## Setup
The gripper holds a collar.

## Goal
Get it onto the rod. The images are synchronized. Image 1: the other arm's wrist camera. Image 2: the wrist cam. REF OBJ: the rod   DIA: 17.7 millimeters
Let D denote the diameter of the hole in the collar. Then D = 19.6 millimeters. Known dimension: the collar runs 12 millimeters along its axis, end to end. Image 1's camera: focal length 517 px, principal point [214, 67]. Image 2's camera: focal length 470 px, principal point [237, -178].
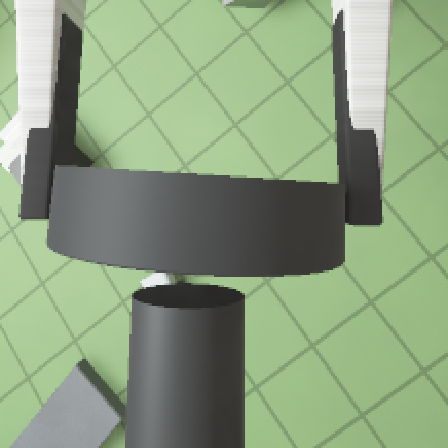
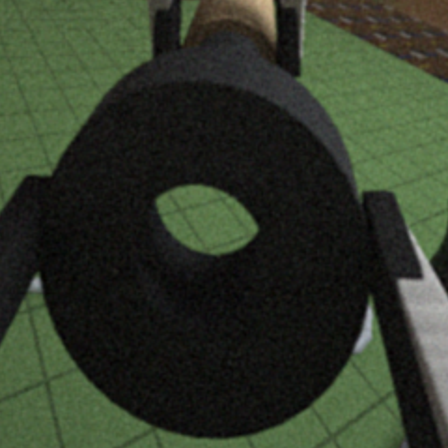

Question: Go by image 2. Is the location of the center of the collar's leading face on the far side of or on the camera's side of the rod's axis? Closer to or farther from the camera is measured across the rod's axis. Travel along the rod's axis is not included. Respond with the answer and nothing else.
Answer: far side
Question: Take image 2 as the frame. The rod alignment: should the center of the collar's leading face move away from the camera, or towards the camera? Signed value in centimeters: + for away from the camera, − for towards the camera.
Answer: -0.65
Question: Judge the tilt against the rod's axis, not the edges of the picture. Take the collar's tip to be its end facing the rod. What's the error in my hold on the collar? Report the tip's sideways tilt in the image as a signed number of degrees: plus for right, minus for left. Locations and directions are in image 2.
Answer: 2°
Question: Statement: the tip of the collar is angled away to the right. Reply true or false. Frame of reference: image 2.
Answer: true
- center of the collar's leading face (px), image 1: [196, 248]
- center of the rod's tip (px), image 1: [188, 294]
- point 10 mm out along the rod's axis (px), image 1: [190, 228]
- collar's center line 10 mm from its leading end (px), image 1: [200, 188]
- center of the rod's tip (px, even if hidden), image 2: [217, 133]
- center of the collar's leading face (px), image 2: [211, 194]
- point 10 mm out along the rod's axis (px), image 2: [211, 169]
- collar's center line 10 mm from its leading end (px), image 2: [201, 241]
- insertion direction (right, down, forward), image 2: [0.05, 0.06, 1.00]
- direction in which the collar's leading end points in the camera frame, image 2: [0.09, 0.06, 0.99]
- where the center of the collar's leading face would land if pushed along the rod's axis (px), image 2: [214, 170]
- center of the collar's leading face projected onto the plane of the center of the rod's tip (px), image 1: [195, 286]
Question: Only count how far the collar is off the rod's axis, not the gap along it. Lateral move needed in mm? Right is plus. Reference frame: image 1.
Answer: -1.1 mm
